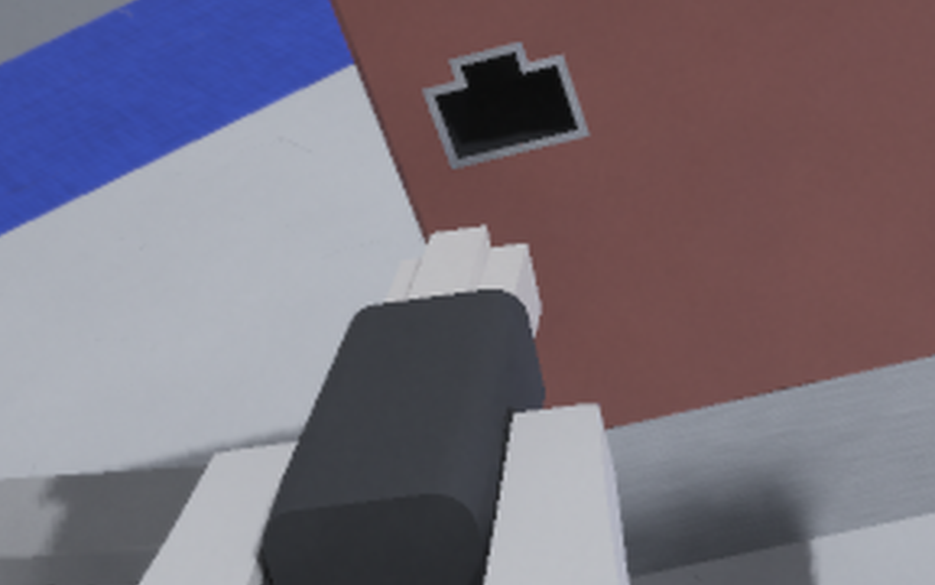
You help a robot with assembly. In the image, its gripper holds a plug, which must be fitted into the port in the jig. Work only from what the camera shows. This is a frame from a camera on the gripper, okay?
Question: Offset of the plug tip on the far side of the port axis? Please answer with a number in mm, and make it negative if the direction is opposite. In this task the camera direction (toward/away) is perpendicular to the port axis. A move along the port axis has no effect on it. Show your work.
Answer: Tip at [472, 283], port at [506, 112]
Gap along the axis ≈ 11.0 mm
Pushed straight in, it lands at [482, 224]
Its miss has a component of 113.8 px away from the camera
Scale that way ≈ 9.35 px/mm
Offset = 113.8 / 9.35 = 12.2 mm
So: +12.2

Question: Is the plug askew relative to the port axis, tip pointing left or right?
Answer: right

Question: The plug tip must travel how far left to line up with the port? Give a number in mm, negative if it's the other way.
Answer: -0.5

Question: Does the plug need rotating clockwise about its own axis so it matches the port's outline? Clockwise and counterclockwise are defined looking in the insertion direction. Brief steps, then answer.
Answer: Across its tip, its midline runs from [410, 292] to [534, 274]
Matched to the port, that would run from [412, 297] to [533, 269]
So it's rolled about 6° clockwise
So: no

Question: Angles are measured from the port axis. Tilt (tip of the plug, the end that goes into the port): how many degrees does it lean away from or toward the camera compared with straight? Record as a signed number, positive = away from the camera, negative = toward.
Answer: 6°

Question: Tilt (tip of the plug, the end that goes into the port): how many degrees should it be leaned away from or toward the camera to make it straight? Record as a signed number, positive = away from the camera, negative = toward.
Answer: -6°

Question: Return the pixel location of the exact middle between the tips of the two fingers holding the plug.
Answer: [417, 453]

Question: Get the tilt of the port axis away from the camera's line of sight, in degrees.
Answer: 26°

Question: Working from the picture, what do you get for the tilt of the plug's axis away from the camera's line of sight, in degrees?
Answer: 26°

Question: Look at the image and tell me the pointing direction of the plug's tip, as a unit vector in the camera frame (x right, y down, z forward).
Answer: [0.03, -0.43, 0.90]

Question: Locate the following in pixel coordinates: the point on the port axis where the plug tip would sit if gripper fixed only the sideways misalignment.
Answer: [497, 167]

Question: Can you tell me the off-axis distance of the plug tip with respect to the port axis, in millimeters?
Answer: 12.2 mm

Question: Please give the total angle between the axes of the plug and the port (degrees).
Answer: 6°
